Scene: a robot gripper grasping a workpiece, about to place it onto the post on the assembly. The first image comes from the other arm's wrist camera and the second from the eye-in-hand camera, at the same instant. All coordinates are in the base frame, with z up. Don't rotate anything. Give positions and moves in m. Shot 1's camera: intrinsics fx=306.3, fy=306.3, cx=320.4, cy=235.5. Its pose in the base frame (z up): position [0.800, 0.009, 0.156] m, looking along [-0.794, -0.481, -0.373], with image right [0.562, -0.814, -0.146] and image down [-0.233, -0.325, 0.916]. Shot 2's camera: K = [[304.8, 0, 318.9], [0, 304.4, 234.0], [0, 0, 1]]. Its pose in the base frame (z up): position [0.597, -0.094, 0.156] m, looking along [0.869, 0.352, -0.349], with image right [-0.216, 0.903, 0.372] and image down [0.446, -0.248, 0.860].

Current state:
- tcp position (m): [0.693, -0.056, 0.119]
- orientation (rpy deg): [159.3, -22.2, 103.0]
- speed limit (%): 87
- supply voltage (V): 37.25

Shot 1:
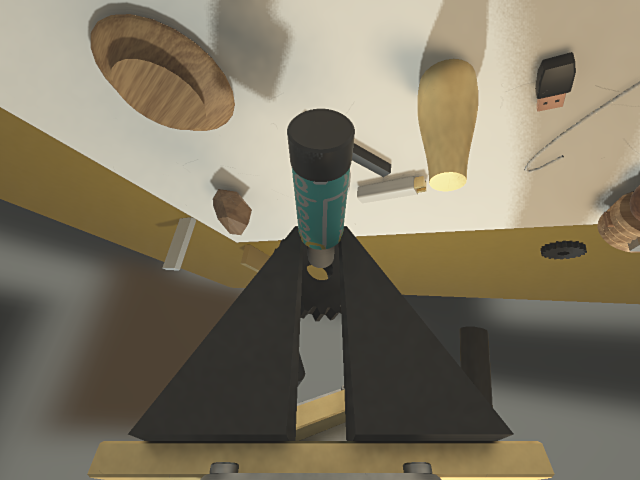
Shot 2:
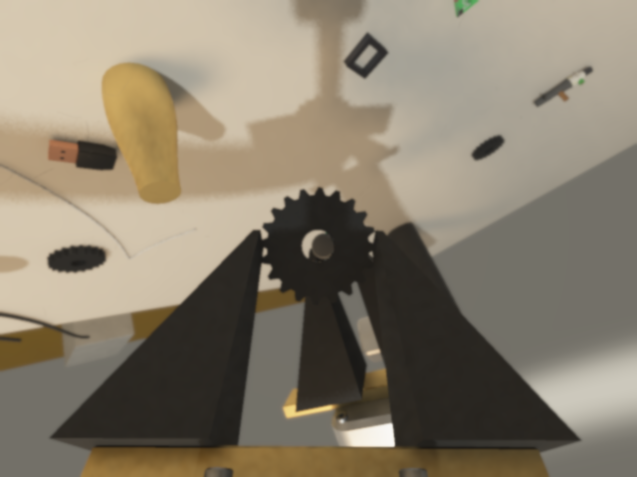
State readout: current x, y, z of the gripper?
[0.693, -0.056, 0.119]
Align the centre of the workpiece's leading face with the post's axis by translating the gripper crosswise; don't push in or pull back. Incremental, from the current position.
[0.000, 0.000, 0.000]
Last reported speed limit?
87%
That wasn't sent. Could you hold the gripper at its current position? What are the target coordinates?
[0.693, -0.056, 0.119]
